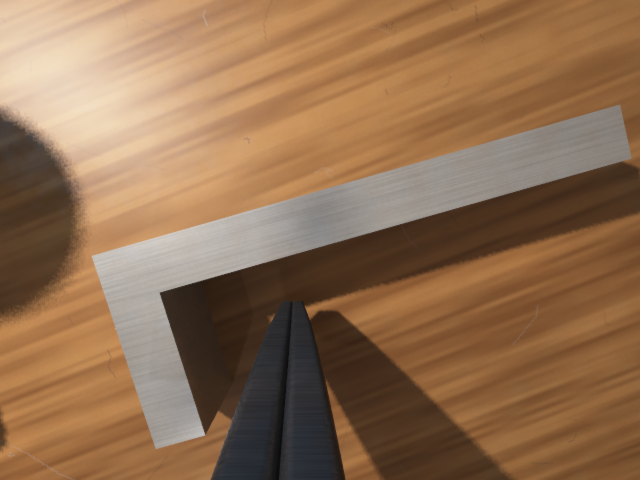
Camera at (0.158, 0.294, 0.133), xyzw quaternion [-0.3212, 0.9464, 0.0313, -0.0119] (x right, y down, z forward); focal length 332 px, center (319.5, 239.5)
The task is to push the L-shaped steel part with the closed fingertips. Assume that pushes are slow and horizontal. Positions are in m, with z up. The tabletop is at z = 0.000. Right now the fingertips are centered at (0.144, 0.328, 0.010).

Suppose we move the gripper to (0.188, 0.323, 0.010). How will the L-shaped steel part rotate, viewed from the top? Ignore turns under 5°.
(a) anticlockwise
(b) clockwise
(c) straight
b

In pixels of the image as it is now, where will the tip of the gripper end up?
(207, 229)
